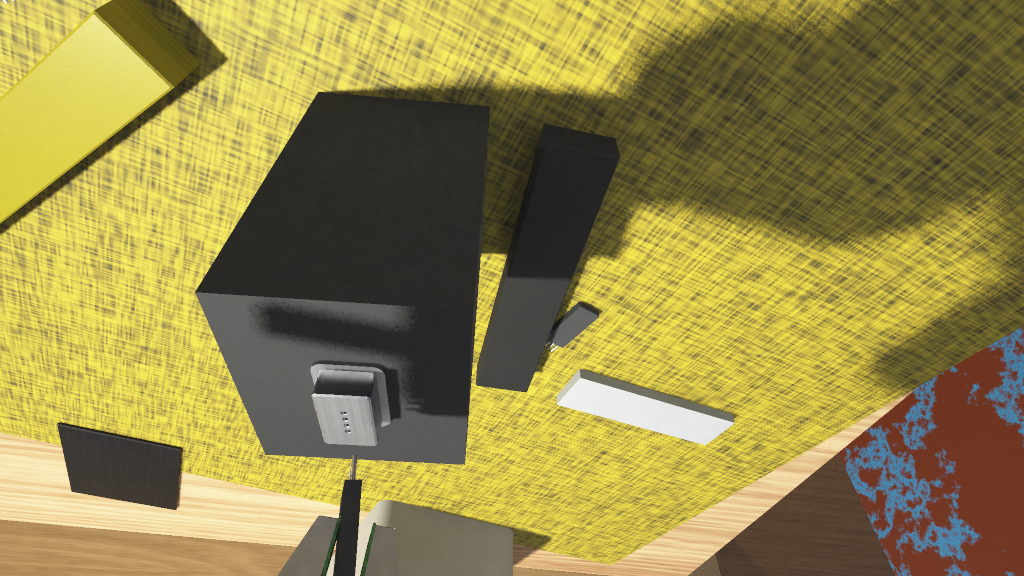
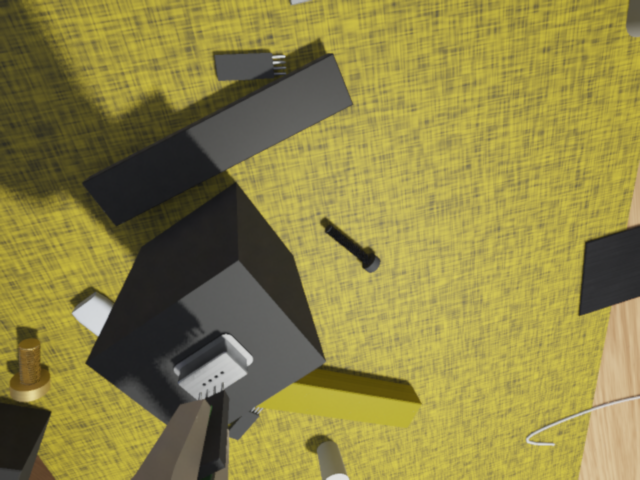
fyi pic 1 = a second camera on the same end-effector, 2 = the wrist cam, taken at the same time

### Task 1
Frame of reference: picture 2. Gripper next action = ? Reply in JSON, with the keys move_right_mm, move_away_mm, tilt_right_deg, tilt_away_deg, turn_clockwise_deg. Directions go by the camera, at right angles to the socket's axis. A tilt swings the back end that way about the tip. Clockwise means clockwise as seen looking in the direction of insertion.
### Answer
{"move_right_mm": 0.3, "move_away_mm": 4.1, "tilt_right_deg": 2, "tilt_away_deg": 8, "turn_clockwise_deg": -12}

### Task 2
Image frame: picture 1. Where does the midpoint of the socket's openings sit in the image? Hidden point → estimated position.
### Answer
(345, 422)

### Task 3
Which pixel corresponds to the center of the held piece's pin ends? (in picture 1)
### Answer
(353, 463)

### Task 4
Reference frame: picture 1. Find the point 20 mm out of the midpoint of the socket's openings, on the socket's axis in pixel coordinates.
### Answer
(323, 507)

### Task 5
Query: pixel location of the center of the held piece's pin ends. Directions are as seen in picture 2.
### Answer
(211, 388)

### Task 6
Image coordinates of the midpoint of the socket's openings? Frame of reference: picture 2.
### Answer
(213, 378)

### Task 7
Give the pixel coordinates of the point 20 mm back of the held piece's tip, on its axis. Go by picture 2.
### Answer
(205, 434)

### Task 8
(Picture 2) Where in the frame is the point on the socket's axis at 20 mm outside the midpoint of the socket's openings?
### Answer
(210, 426)

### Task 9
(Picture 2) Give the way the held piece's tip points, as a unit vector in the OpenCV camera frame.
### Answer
[-0.18, -0.28, 0.94]

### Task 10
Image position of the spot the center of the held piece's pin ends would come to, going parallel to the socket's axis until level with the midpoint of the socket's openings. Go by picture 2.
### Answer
(212, 369)

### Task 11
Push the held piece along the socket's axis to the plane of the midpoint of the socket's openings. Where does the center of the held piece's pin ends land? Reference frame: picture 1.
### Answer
(361, 429)
